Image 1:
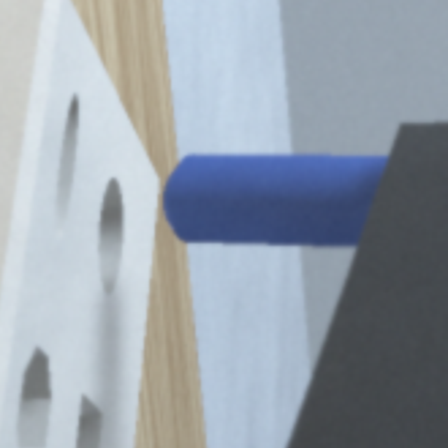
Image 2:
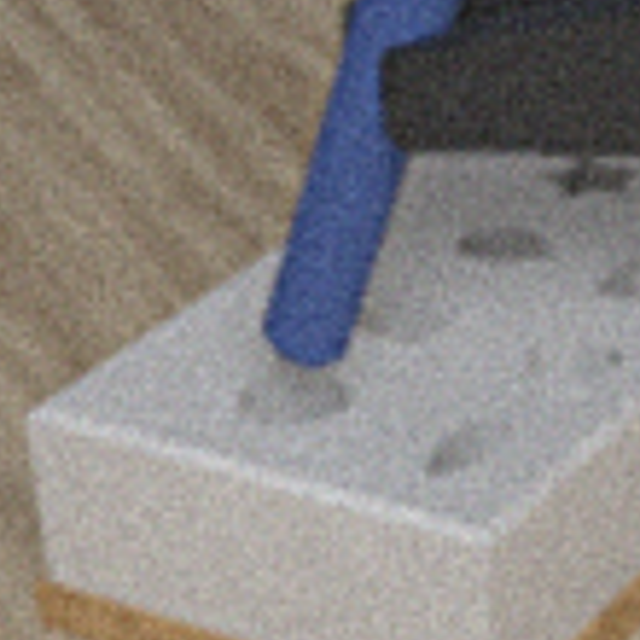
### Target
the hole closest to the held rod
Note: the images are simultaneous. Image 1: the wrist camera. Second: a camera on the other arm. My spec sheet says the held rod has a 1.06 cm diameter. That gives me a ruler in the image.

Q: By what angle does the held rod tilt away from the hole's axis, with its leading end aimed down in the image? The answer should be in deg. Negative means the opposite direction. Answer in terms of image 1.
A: -2
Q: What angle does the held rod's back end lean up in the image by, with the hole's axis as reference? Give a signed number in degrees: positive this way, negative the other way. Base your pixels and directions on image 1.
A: -2
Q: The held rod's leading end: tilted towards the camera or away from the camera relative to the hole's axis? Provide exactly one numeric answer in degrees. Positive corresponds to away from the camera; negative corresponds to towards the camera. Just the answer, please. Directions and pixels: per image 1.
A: 20
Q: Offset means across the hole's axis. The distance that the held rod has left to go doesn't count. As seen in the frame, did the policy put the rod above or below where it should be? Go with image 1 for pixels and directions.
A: Above
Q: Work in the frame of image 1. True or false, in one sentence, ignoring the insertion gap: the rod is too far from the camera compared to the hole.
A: False, it is not too far from the camera.
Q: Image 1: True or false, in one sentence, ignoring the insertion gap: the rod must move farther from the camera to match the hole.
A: True, it must move farther from the camera.
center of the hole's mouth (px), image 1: [111, 235]
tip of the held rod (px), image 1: [177, 197]
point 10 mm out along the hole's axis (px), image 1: [192, 233]
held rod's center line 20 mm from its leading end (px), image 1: [325, 200]
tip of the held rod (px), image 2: [300, 352]
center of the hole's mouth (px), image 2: [294, 398]
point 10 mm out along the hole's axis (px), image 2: [288, 322]
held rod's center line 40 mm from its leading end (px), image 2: [398, 34]
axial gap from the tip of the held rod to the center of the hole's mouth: 8.4 mm
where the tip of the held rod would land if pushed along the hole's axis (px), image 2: [305, 416]
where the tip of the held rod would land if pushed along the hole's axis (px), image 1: [108, 199]
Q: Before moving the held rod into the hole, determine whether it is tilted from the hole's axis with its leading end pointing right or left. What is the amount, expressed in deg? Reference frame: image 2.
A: left, 19°
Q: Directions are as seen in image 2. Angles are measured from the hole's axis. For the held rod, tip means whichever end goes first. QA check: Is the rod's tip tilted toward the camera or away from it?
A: The tip is tilted 4° away from the camera.
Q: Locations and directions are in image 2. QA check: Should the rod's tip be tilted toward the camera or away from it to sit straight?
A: The tip should be tilted 4° toward the camera.
